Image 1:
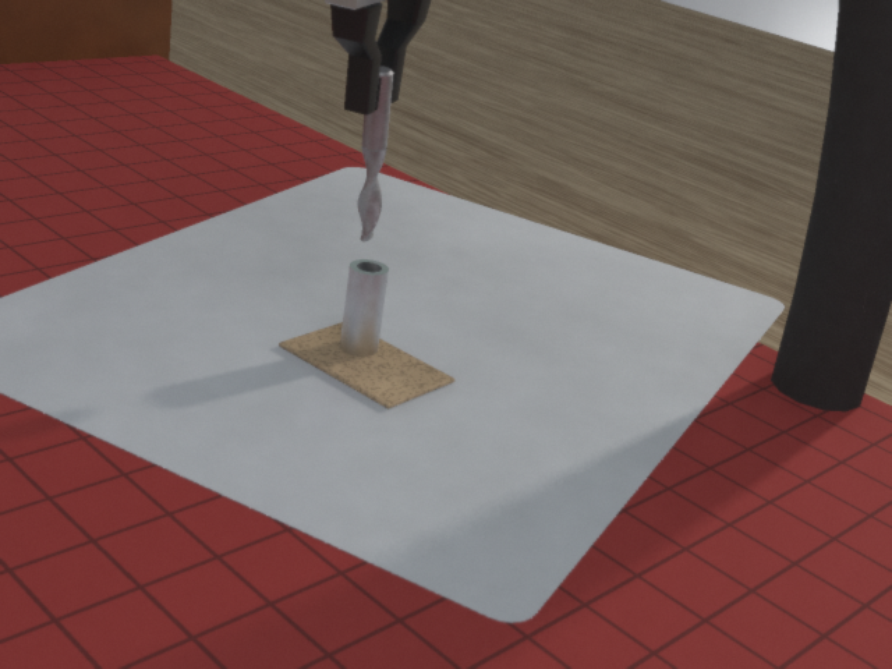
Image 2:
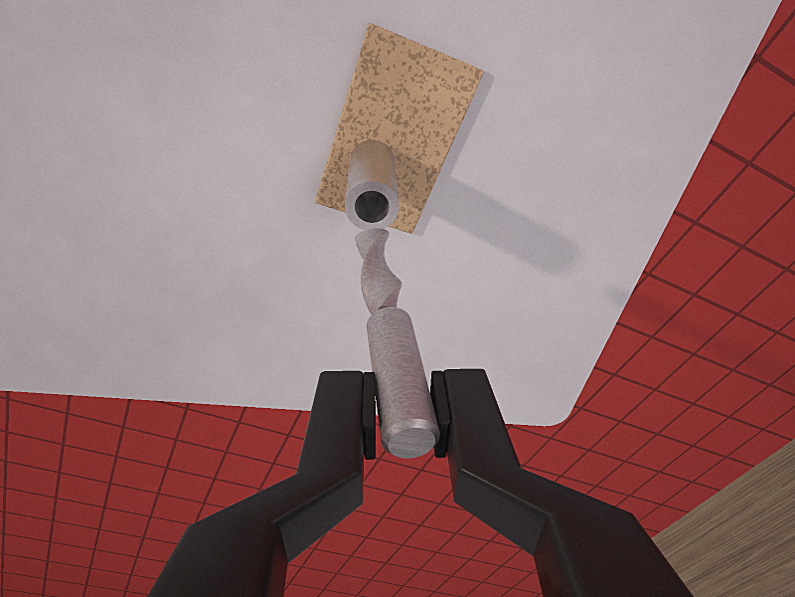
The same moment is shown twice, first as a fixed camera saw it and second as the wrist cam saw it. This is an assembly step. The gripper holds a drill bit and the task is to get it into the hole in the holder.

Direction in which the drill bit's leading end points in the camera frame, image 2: [-0.13, -0.58, 0.80]
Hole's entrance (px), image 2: (371, 207)
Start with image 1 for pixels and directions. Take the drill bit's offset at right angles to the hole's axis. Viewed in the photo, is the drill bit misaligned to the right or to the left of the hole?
Left
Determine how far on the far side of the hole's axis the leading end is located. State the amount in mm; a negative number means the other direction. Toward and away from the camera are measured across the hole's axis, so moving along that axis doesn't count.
1.1
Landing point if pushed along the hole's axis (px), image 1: (363, 265)
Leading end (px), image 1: (366, 236)
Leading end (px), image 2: (372, 235)
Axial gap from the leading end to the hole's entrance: 14.7 mm
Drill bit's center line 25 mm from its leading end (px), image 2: (380, 278)
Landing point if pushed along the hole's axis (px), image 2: (372, 215)
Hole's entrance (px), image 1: (369, 267)
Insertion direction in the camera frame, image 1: [-0.15, 0.90, 0.42]
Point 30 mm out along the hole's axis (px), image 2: (371, 250)
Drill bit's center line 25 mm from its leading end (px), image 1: (370, 188)
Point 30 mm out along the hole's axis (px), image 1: (377, 208)
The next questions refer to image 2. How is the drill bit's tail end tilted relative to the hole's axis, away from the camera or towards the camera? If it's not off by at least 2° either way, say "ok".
ok
